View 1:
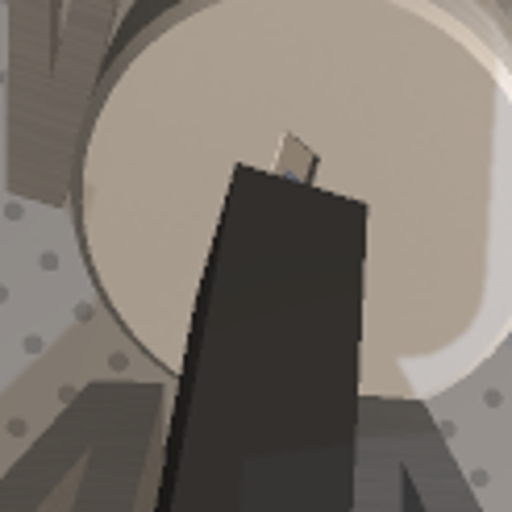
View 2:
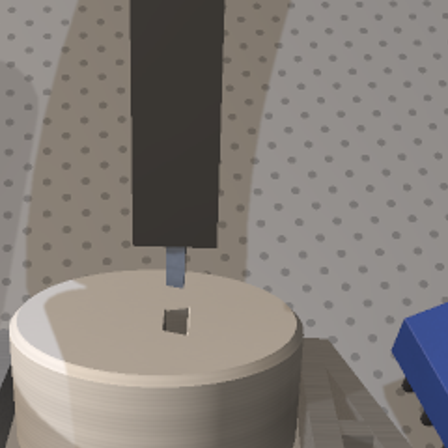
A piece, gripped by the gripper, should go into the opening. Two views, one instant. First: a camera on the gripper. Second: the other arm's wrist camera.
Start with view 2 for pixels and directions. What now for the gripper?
It's lined up and straight, so slide it straight in.
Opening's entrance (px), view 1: [286, 194]
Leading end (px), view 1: [284, 221]
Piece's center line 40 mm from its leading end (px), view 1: [250, 479]
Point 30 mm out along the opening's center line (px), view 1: [264, 365]
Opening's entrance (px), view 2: [176, 319]
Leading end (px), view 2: [176, 277]
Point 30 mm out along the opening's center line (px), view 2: [179, 73]
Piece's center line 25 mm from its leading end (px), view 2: [178, 65]
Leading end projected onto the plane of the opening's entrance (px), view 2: [175, 320]
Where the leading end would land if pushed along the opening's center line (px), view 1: [288, 192]
